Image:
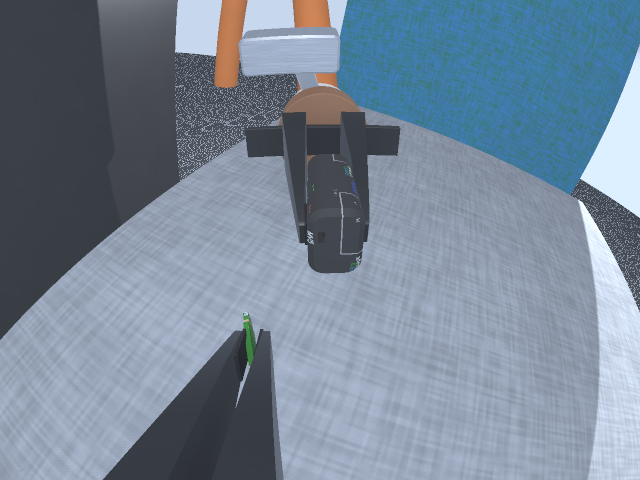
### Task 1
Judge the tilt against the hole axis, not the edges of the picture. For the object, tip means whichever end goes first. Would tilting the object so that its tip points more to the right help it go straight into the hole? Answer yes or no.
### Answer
yes
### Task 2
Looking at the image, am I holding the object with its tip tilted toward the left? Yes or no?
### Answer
Yes
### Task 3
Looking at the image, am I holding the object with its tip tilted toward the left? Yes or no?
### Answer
Yes
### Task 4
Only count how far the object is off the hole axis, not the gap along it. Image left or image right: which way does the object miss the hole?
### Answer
Image left
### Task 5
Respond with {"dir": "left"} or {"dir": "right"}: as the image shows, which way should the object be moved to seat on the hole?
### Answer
{"dir": "right"}
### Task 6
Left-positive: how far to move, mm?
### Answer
-24.4 mm
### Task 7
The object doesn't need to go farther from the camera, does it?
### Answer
No, it doesn't.
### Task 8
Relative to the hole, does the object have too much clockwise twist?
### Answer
No.
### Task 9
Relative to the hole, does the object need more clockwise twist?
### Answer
Yes.
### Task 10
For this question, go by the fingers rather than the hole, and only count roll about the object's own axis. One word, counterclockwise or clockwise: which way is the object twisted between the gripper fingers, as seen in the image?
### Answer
counterclockwise
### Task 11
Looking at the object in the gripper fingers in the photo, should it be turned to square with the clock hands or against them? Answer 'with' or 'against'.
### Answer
with
